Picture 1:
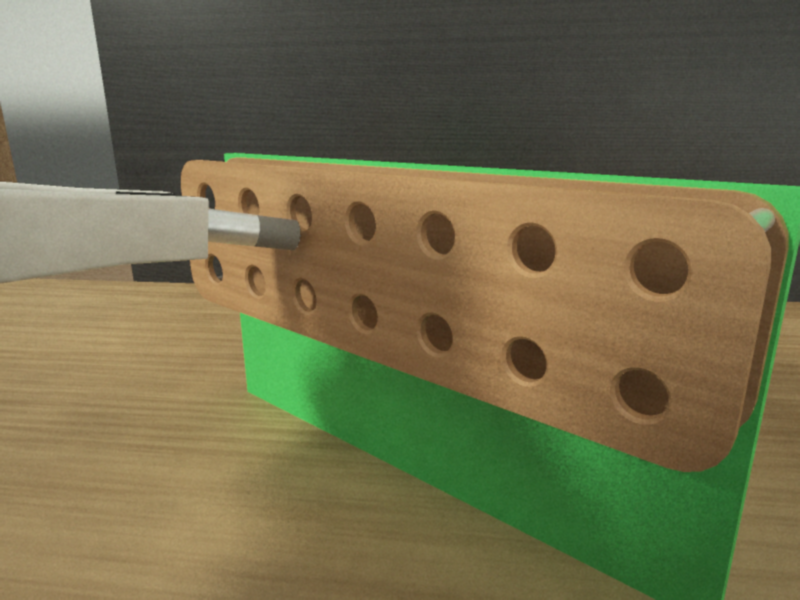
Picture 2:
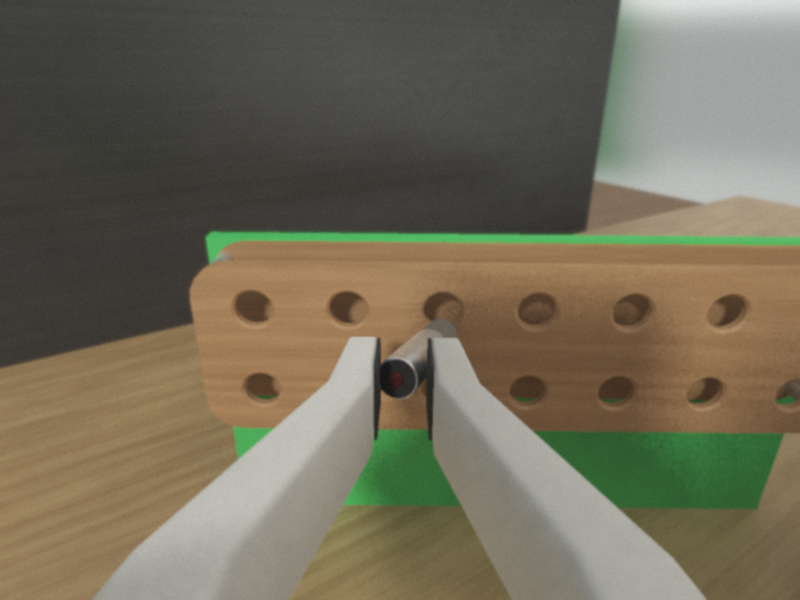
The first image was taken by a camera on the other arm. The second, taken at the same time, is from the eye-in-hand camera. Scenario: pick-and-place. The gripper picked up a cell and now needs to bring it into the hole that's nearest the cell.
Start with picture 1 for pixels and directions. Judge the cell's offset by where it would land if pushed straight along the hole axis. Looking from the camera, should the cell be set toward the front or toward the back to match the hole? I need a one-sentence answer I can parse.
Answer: It should be set toward the front.
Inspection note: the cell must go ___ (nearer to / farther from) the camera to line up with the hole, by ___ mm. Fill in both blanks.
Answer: Nearer to, 1.9 mm
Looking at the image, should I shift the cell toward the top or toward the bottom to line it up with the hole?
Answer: Shift it toward the top of the image.
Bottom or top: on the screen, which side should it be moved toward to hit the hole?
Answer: top
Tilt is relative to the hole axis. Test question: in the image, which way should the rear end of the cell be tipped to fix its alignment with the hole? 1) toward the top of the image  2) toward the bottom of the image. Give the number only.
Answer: 2
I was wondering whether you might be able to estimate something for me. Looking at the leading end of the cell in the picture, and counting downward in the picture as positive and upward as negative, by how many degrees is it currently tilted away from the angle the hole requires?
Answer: +16°
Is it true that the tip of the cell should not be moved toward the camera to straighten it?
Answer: Yes
